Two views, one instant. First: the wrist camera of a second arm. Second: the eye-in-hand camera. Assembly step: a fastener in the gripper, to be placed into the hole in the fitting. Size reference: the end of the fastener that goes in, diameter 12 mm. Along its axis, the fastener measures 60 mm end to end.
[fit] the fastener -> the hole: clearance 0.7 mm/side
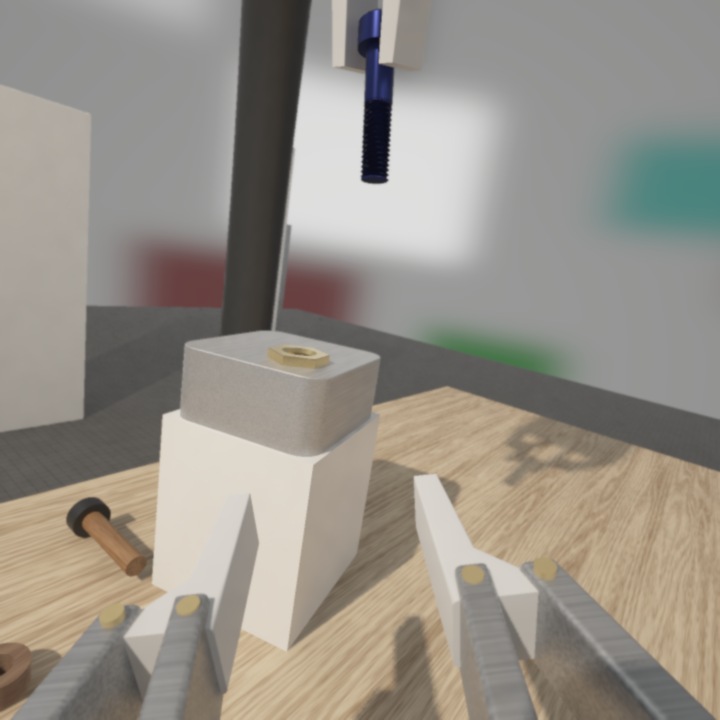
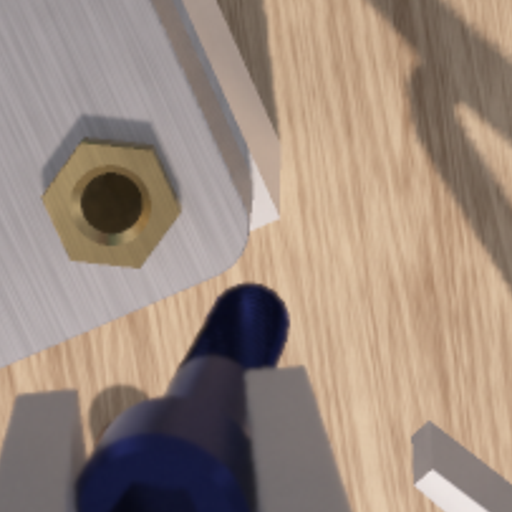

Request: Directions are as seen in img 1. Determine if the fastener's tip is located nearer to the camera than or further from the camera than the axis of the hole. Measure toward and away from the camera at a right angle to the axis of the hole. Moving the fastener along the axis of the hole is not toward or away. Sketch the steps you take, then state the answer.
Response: Img 1: tip at [374, 181], hole at [299, 351]
Img 2: tip at [251, 320], hole at [110, 205]
Let g be the gap along the axis, d the offset away from img 1's camera, and s the offset to the right in img 1
s ≈ 22.5 mm
In img 1 it looks 72.7 mm out along the axis: 0.98 g + 0.21 d - 0.01 s = 72.7
In img 2 it looks 26.2 mm across the axis (right is positive): -0.99 d + 0.17 s = 26.2
Solving: g = 79.3 mm, d = -22.6 mm
Final answer: Nearer

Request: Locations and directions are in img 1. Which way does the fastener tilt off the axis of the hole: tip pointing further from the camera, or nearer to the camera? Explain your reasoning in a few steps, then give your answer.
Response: If it were straight, the fastener would be seen about 99° from end-on
It's seen about 104° from end-on
Its rear end leans 104 - 99 = 5° further from the camera, so its tip points nearer to the camera
Final answer: Nearer
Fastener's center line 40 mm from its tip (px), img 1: [379, 75]
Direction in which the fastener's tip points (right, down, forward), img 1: [-0.05, 0.99, 0.13]
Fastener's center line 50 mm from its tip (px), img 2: [177, 482]
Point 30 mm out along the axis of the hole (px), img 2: [87, 243]
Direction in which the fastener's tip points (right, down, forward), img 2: [0.17, -0.12, 0.98]
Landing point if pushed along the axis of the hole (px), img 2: [260, 196]
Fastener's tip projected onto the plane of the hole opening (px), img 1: [346, 368]

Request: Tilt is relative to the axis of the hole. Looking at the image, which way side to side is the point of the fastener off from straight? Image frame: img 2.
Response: Right
